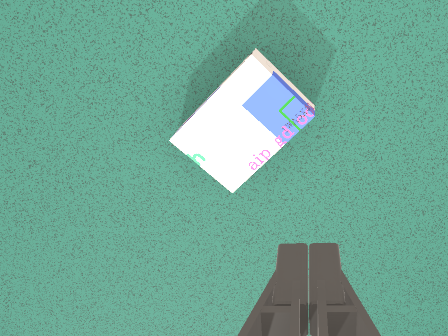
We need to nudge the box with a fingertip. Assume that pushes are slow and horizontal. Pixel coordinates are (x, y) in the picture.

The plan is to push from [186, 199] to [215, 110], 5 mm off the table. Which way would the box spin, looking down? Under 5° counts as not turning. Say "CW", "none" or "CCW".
CW

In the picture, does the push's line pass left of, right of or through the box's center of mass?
Left of it

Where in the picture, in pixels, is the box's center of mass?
[243, 122]

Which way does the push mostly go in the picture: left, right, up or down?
up
